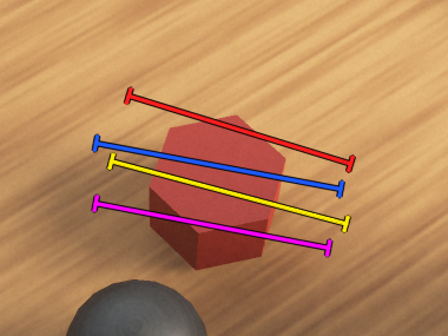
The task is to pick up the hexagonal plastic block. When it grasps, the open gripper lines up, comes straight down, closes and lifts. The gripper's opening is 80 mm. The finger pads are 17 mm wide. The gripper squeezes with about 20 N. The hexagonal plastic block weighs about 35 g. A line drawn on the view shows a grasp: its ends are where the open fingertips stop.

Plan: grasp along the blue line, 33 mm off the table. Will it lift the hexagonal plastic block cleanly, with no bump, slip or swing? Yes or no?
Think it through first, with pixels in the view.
Open fingertips: [96, 143] and [340, 189]
Way in: clear.
Between the pads: nothing. They close 5 mm short of it.
Answer: No
